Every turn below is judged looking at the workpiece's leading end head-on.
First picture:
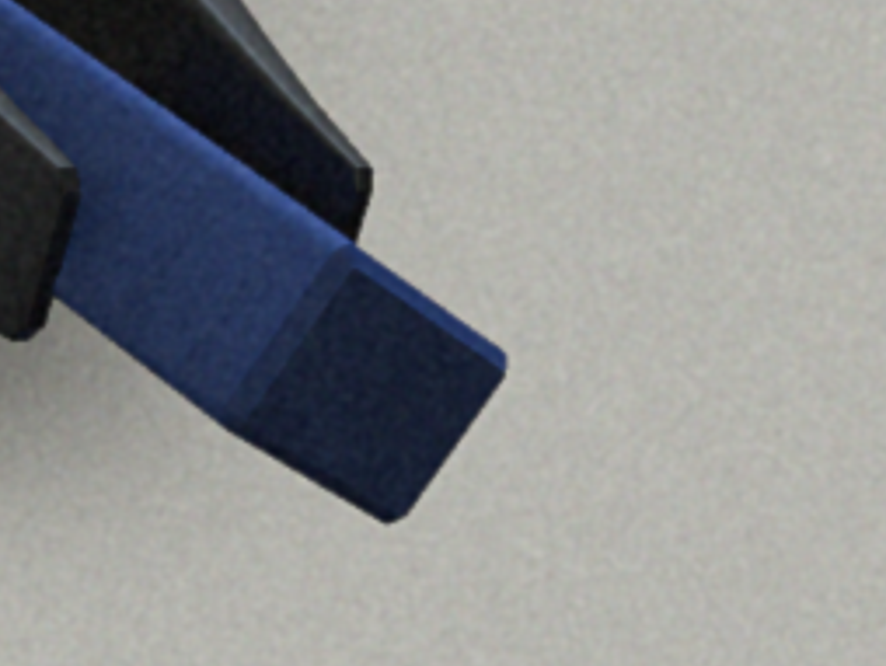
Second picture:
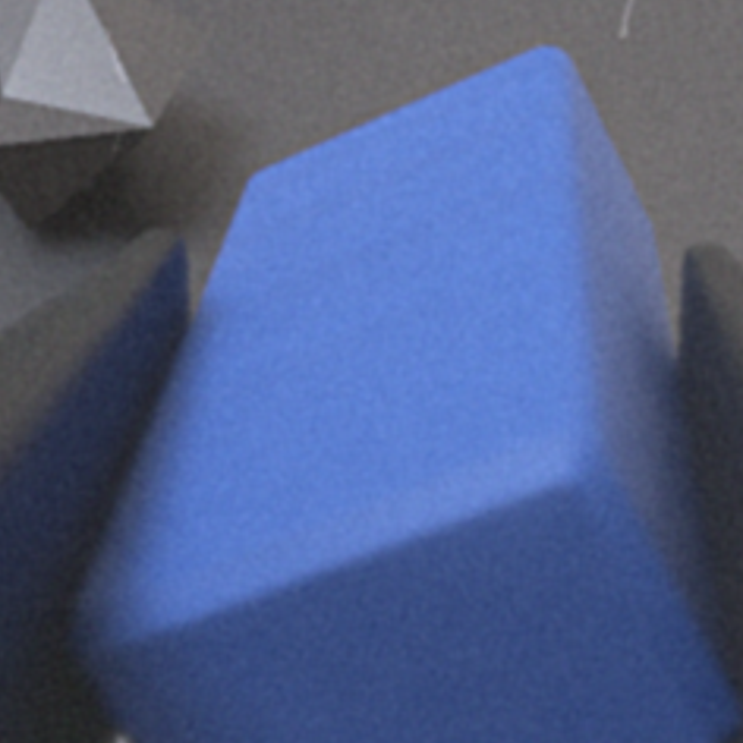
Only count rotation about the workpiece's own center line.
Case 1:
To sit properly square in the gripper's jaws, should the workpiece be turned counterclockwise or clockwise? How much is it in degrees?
26 deg counterclockwise
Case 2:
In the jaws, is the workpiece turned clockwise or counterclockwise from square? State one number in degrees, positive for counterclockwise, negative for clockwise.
-26
